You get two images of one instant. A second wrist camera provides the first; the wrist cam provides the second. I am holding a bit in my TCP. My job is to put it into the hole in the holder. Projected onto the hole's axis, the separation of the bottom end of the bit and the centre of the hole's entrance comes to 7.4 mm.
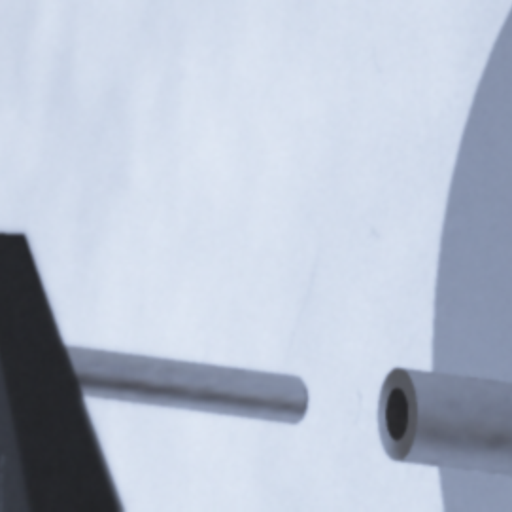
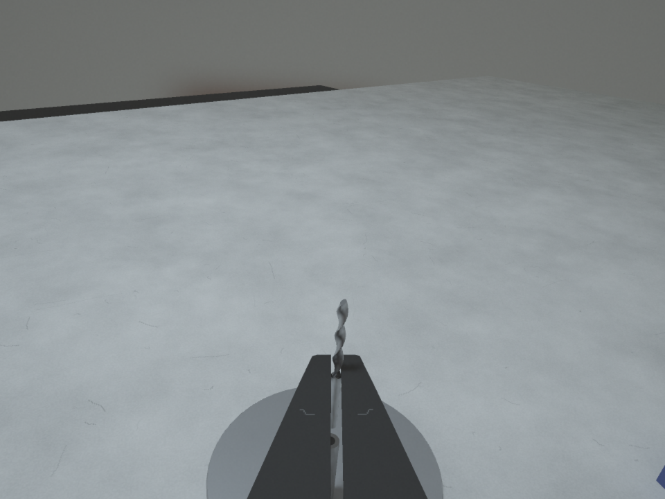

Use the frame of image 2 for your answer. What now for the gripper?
It's lined up and straight, so push it straight in.
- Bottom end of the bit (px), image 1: (301, 400)
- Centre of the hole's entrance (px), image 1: (396, 413)
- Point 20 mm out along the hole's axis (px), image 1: (134, 379)
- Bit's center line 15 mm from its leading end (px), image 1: (102, 374)
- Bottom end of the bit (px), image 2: (331, 425)
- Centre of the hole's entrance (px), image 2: (329, 440)
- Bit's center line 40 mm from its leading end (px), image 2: (340, 329)
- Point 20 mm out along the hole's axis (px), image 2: (334, 397)
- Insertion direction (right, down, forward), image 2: [-0.07, 0.88, 0.46]
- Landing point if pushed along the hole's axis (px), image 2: (329, 440)
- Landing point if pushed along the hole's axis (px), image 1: (396, 413)

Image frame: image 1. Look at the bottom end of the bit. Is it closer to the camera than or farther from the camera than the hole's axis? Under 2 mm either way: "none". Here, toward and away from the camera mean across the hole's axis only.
none
